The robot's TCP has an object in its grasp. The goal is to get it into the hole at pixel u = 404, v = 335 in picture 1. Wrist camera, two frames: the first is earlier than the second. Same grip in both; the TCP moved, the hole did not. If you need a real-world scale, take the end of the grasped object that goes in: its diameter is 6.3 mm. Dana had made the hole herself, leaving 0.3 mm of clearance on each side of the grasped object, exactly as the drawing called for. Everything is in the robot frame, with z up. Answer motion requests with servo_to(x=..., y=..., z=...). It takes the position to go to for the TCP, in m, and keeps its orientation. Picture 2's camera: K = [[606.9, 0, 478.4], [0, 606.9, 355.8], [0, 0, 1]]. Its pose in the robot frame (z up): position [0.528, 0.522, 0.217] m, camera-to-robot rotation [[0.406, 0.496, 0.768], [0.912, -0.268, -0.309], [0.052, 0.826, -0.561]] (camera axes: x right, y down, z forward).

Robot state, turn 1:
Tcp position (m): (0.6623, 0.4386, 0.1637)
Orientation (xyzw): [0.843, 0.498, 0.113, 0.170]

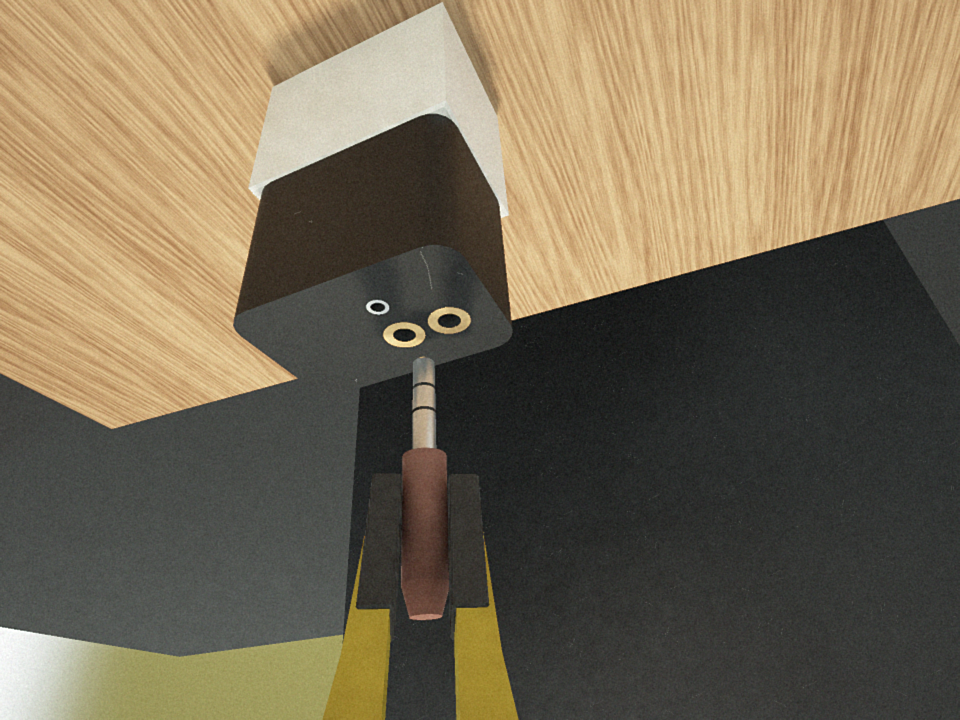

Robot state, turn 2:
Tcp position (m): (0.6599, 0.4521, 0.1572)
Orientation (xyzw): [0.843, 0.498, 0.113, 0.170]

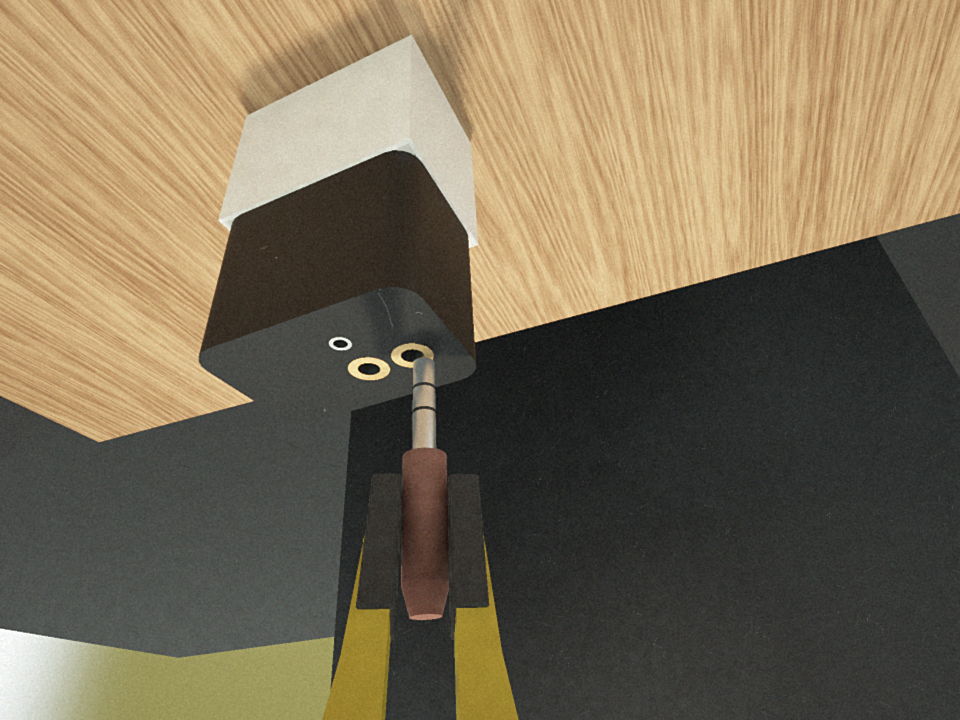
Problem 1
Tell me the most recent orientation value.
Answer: [0.843, 0.498, 0.113, 0.170]

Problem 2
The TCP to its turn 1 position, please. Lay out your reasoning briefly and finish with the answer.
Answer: Now at (0.6599, 0.4521, 0.1572)
Move by (0.0024, -0.0135, 0.0065)
x: 0.6599 + 0.0024 = 0.6623
y: 0.4521 - 0.0135 = 0.4386
z: 0.1572 + 0.0065 = 0.1637
Final answer: servo_to(x=0.6623, y=0.4386, z=0.1637)

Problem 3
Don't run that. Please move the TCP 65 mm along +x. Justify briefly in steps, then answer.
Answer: Now at (0.6599, 0.4521, 0.1572)
Move by (0.0650, 0.0000, 0.0000)
x: 0.6599 + 0.0650 = 0.7249
y: 0.4521 + 0.0000 = 0.4521
z: 0.1572 + 0.0000 = 0.1572
Final answer: servo_to(x=0.7249, y=0.4521, z=0.1572)
